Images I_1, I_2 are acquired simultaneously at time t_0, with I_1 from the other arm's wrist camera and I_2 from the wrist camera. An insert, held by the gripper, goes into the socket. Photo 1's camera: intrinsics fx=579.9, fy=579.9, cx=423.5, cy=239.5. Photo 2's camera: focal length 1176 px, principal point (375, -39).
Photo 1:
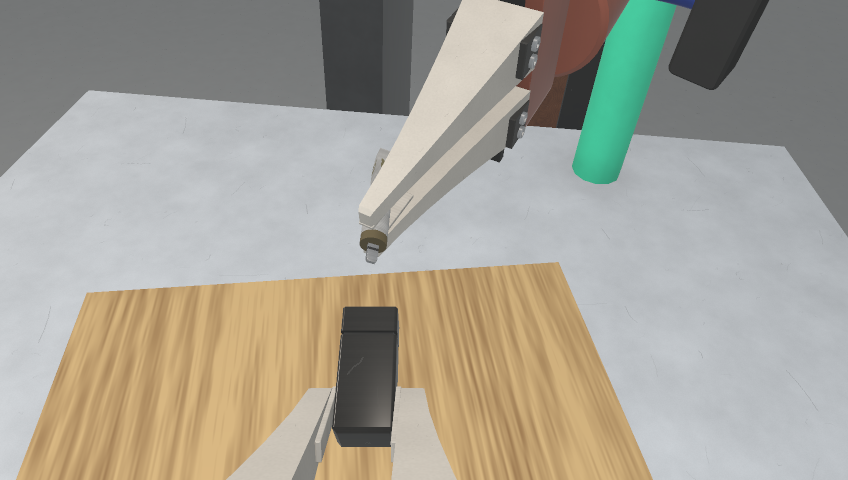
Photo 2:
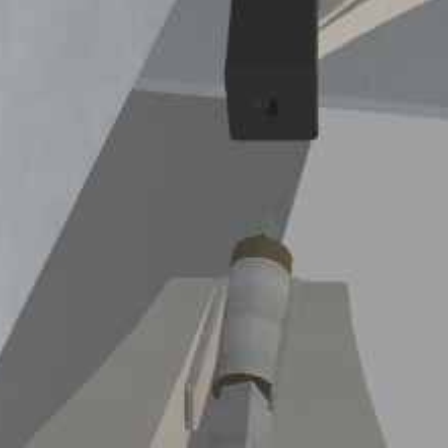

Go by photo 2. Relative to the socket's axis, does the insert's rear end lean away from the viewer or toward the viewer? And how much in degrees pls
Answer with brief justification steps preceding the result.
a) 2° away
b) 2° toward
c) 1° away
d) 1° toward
Tip at (267, 217)
30 mm back along its center line: (244, 403)
If it were straight, that would be at (258, 409)
The difference has a component of 4.6 px toward the viewer
At about 4.17 px/mm, that's 4.6 / 4.17 = 1.1 mm
Its rear end leans asin(1.1 / 30) = 2° that way, so its tip points away from the viewer
Answer: b

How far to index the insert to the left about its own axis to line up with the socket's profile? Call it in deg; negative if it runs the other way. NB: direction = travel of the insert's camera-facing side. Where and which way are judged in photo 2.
-22

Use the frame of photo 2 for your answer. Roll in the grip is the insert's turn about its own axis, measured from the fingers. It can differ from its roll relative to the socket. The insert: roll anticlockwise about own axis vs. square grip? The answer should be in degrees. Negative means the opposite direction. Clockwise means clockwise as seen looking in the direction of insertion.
+22

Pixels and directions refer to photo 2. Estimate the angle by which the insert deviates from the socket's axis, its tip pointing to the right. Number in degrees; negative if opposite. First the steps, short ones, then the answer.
Tip at (267, 217)
30 mm back along its center line: (244, 403)
If it were straight, that would be at (258, 409)
The difference has a component of 14.1 px to the left
At about 7.95 px/mm, that's 14.1 / 7.95 = 1.8 mm
Its rear end leans asin(1.8 / 30) = 3° that way, so its tip points to the right
Answer: +3

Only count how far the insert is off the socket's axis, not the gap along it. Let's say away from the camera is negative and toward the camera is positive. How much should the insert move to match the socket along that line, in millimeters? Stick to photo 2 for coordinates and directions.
+1.4 mm

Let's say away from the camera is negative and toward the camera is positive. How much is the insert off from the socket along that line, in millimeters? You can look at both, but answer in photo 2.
-1.4 mm
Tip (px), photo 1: (371, 262)
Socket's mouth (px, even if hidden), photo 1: (372, 317)
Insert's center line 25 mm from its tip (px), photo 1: (377, 206)
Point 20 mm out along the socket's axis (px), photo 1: (375, 263)
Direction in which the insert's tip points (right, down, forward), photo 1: [-0.04, 0.77, -0.63]
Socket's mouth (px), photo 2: (272, 107)
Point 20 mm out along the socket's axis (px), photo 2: (267, 208)
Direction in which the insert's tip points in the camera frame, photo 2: [0.02, -0.61, 0.79]
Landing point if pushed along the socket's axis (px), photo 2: (272, 113)
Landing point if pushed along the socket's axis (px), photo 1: (367, 317)
